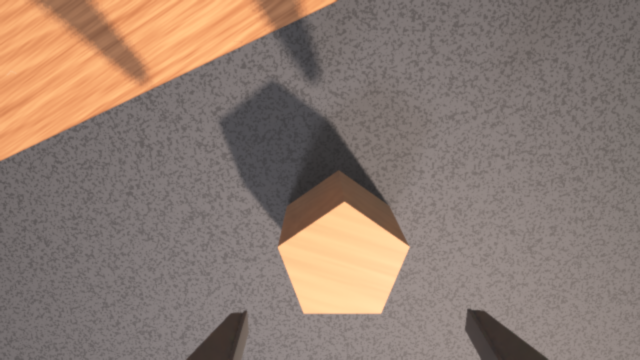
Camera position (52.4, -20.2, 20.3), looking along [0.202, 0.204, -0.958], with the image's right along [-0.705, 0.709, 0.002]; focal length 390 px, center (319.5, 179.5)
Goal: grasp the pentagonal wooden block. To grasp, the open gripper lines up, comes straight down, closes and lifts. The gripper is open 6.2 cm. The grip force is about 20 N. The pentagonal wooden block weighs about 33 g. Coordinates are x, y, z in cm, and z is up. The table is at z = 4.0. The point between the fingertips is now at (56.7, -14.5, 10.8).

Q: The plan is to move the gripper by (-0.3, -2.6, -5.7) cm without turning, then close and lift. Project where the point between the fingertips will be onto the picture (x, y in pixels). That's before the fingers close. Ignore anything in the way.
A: (306, 189)

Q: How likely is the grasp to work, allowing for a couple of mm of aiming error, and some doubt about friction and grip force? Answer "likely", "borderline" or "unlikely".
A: unlikely

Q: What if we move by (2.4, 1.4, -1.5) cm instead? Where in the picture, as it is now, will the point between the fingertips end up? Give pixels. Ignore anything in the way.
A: (329, 358)
